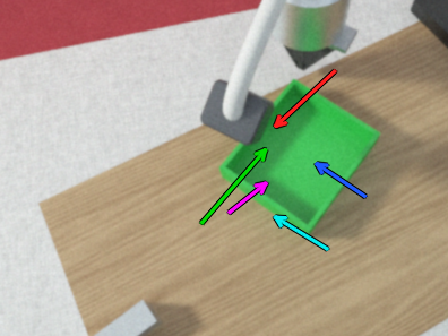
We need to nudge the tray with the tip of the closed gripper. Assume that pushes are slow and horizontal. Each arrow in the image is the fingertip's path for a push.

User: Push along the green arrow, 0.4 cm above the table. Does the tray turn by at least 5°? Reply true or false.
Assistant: true
